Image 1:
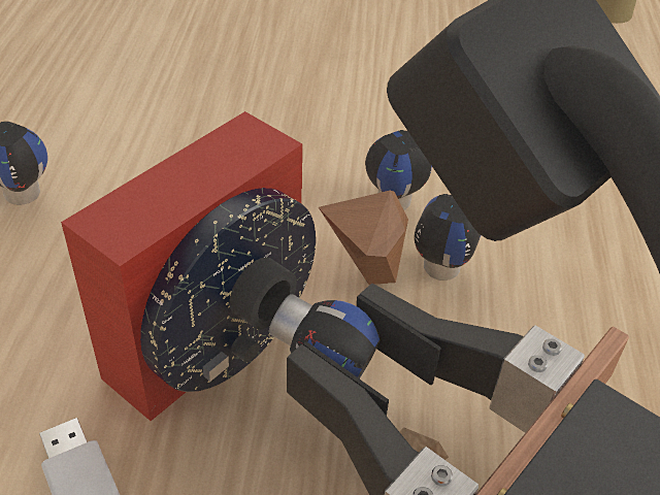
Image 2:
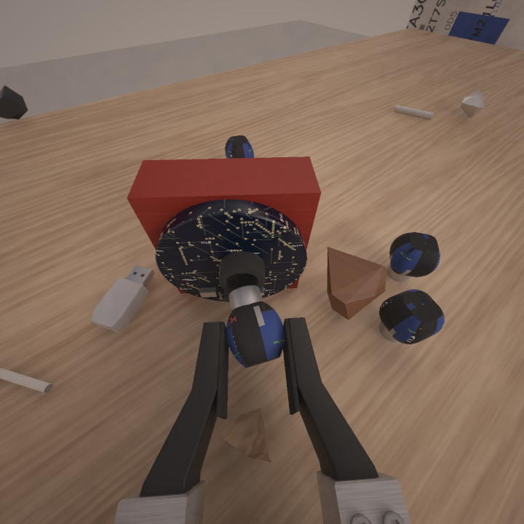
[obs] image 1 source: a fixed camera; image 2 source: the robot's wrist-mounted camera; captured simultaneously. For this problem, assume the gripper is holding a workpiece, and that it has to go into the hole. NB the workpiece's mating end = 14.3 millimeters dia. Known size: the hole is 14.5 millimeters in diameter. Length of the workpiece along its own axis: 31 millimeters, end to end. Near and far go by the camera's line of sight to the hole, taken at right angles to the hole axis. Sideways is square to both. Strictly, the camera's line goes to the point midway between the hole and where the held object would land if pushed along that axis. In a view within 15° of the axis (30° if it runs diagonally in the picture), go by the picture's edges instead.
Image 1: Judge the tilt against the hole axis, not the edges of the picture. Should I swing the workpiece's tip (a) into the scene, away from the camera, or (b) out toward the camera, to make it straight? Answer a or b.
a
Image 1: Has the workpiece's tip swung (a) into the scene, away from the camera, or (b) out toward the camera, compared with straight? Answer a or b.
b
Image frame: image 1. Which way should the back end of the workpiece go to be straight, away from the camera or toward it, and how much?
Toward the camera, 16 degrees.
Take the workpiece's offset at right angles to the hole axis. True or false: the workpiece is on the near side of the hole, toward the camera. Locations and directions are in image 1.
False
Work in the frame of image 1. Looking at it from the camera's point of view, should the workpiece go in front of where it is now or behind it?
front
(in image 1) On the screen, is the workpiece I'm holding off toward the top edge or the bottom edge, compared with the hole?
bottom
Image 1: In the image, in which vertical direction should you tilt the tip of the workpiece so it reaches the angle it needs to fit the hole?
Up
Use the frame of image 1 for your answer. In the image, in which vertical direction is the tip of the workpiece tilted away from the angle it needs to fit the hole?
Down
